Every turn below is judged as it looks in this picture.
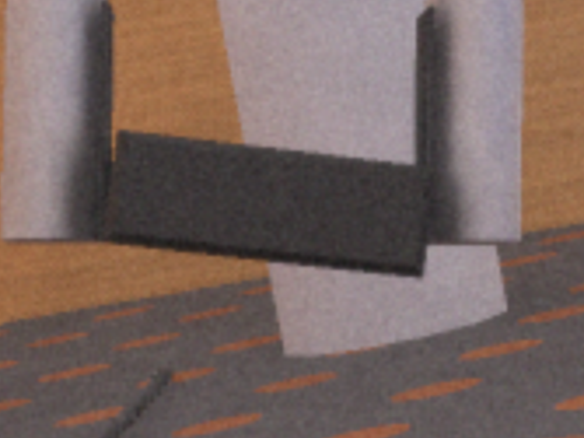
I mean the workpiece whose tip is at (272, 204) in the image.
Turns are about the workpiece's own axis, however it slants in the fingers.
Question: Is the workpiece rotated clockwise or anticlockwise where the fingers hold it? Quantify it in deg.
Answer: 6.4° clockwise
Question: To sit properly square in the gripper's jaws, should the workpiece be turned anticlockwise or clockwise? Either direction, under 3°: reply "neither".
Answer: anticlockwise
